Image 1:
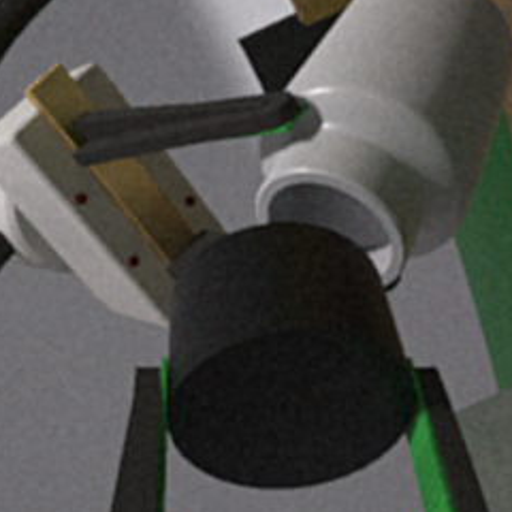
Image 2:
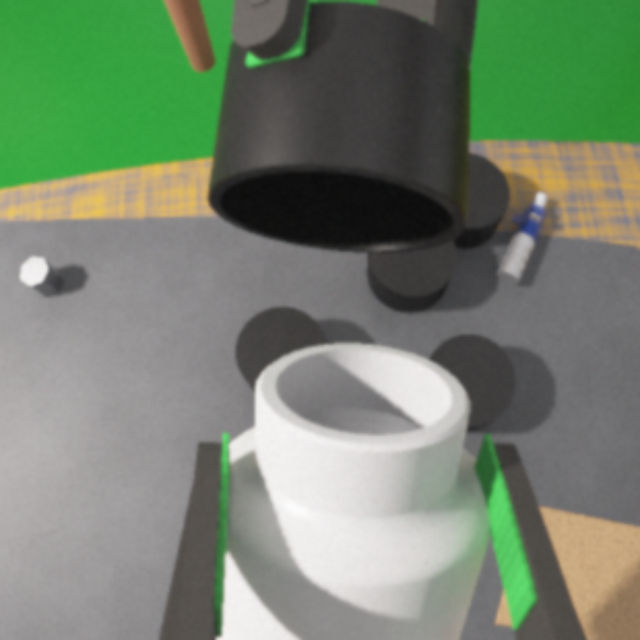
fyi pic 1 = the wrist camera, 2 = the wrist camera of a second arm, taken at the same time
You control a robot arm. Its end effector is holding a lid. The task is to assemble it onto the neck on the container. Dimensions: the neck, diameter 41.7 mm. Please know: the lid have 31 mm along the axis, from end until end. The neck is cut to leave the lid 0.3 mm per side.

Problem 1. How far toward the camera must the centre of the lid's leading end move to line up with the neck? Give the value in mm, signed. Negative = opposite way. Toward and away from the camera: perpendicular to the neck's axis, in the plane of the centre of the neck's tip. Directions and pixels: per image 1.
-8.3
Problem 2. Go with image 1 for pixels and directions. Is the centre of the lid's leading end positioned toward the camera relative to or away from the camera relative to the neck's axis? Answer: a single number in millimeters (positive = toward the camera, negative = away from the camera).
8.3
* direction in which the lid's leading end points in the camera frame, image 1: [0.02, -0.67, 0.74]
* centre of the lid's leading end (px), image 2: (336, 216)
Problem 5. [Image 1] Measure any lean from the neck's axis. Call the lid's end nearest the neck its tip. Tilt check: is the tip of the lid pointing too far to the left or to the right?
left
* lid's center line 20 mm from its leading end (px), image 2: (345, 118)
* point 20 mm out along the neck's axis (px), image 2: (372, 290)
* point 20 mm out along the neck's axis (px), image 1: (296, 292)
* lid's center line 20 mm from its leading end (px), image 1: (287, 378)
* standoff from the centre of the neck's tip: 32.1 mm
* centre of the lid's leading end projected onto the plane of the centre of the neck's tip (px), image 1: (333, 213)
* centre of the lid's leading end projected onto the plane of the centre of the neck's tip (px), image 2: (328, 374)
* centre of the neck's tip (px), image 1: (328, 235)
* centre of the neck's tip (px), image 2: (363, 387)
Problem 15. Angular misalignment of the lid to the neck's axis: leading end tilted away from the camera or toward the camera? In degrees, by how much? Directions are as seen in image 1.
22 degrees away
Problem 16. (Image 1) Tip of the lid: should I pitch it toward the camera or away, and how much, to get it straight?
Toward, 22°
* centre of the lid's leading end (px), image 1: (278, 310)
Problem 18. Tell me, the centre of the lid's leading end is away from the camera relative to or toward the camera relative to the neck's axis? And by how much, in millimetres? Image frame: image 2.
4.4 mm away
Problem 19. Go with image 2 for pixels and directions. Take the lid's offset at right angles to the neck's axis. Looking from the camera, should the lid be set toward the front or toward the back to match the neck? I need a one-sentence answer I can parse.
It should be set toward the front.
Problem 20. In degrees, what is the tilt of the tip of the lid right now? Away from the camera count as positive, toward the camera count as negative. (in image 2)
-33°
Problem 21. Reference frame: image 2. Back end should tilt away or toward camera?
toward
